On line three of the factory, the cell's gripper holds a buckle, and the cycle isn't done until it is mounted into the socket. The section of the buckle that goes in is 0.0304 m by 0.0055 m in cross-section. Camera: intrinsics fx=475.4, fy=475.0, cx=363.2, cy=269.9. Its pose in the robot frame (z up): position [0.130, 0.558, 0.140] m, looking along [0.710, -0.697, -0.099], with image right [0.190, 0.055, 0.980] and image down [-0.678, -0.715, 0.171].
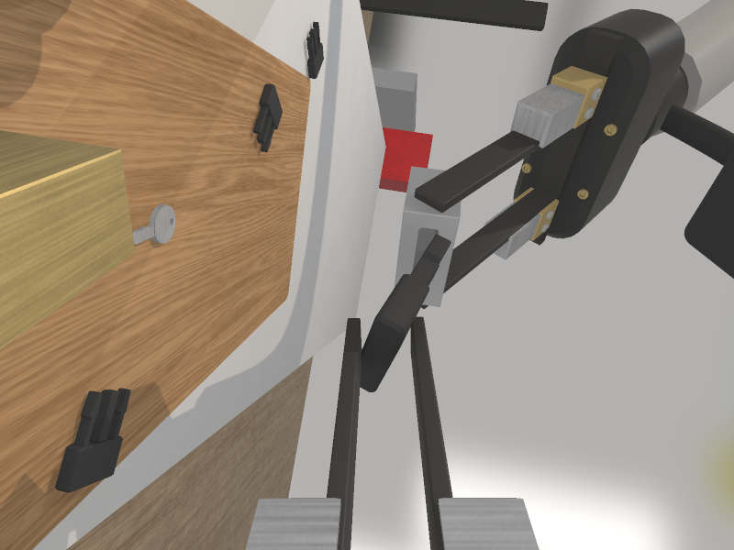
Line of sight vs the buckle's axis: 43.1°
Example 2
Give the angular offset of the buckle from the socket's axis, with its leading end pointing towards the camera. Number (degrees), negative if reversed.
-2.2
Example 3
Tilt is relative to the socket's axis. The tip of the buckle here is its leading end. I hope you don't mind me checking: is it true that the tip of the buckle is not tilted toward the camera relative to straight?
Yes
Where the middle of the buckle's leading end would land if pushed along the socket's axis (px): [431, 253]
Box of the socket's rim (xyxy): [409, 227, 439, 295]
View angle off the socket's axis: 42.5°
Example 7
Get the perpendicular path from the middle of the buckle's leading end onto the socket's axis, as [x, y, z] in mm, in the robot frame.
[0.0, -5.1, -2.1]
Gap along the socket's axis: 6 mm
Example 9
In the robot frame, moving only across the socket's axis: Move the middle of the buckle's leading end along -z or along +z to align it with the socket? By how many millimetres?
-z, 2 mm
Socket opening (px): [423, 263]
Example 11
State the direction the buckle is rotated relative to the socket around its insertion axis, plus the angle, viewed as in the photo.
clockwise, 11.2°
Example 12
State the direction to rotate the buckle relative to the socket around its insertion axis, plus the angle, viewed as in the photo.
counterclockwise, 11.2°
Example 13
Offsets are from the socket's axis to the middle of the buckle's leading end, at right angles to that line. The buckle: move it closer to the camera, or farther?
Farther
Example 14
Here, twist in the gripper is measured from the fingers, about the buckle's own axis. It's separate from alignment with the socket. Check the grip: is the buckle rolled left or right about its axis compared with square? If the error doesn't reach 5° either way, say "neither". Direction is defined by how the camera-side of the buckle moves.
Right
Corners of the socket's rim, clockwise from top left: [419, 227], [439, 229], [426, 295], [409, 292]
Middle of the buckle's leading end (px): [430, 266]
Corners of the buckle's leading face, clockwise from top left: [436, 233], [451, 241], [424, 295], [410, 288]
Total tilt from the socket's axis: 17.0°
